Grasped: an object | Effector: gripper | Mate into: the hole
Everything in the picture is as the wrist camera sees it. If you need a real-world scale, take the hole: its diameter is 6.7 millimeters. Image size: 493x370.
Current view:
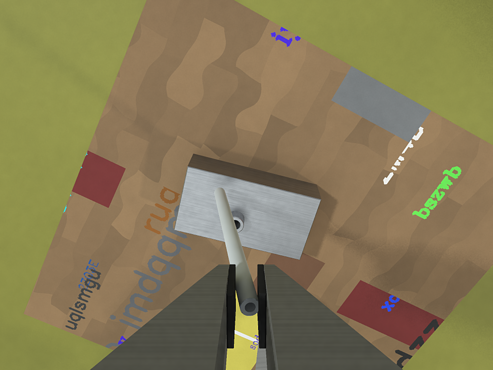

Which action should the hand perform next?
Tilt the object's rear end 8° left and 8° to the far side, pivoting on its tip. Move the object 11.9 mm right and 21.1 mm to the far side. Then guide it straight in.
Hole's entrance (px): (234,225)
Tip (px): (219,192)
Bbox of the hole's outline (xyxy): [229, 220, 240, 230]
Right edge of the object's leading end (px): (225,193)
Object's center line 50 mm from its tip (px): (227,223)
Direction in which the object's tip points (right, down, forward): [-0.14, -0.28, 0.95]
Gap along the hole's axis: 3.0 mm
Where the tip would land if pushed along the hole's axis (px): (220,190)
